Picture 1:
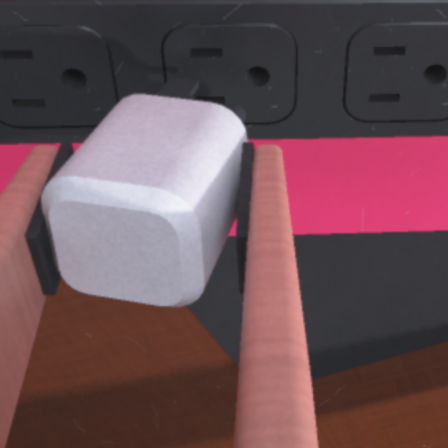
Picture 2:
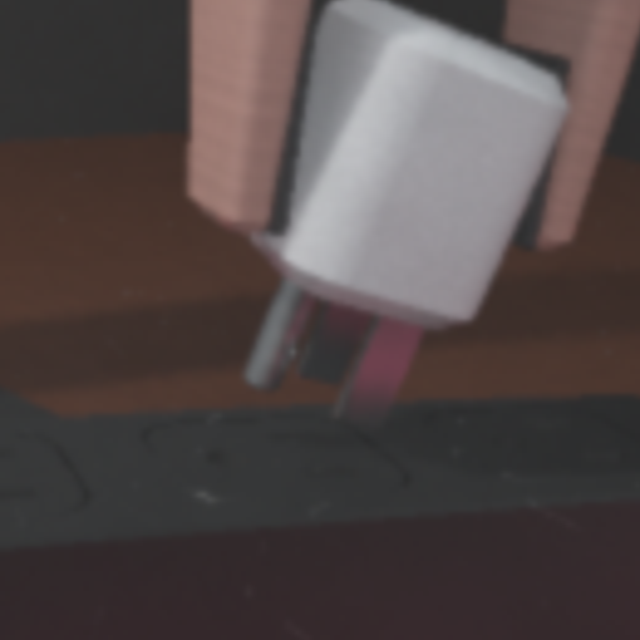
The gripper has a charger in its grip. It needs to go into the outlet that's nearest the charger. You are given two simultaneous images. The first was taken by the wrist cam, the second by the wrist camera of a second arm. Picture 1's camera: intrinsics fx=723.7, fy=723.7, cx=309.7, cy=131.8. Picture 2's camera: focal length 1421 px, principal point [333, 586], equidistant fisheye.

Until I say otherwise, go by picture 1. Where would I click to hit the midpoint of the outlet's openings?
[230, 77]
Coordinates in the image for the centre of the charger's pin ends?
[209, 109]
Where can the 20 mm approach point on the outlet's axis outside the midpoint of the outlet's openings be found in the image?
[228, 133]
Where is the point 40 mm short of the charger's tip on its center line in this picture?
[137, 222]
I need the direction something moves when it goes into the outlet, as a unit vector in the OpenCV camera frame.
[-0.06, -0.62, 0.78]
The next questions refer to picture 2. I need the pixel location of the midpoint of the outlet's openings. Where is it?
[274, 455]
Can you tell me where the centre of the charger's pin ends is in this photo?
[301, 393]
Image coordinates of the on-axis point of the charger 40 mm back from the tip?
[427, 99]
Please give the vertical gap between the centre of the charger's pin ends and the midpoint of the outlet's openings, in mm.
6 mm
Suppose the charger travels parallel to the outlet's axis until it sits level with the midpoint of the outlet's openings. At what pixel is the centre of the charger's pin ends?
[296, 442]
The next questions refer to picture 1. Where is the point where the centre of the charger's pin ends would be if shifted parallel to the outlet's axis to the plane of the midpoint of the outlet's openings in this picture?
[210, 92]
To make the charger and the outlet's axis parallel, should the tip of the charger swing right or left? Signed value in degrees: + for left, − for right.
15.4
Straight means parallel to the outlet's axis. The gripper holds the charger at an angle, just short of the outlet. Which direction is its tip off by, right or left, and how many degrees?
Right, 15.4 degrees
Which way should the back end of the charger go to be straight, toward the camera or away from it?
Away from the camera, by 5.5°.
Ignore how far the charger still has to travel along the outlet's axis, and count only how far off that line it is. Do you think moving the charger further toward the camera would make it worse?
No
